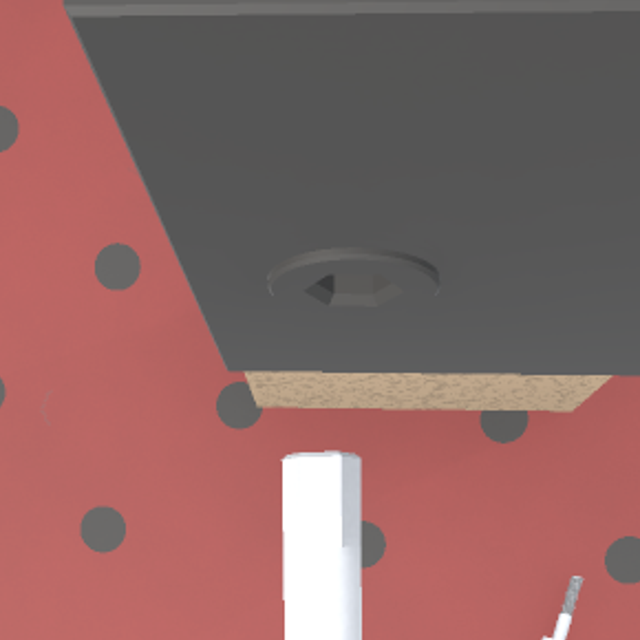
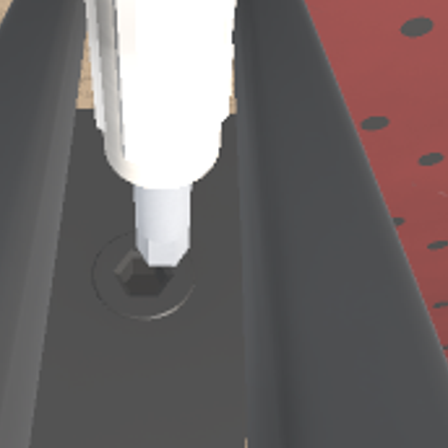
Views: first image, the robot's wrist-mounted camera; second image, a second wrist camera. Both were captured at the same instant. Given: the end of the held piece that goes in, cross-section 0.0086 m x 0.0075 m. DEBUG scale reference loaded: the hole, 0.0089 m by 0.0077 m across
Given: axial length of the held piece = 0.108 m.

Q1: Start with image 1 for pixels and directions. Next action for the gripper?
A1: Tilt the held piece's back end 2° to the left and 5° toward the viewer, pivoting on its leading end. Shift the held piece 0.0031 m to the right and 0.0023 m away from the viewer. Then guide it straight in.
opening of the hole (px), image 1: (353,291)
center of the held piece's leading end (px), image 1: (321,454)
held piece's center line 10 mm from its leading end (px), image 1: (322,546)
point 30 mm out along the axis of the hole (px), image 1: (346,562)
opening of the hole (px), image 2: (143,273)
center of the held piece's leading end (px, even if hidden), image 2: (162,248)
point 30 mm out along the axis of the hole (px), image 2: (146,208)
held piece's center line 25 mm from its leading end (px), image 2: (162,173)
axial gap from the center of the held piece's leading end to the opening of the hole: 0.0184 m
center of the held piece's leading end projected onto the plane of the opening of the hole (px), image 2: (159,285)
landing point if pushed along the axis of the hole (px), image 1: (325,283)
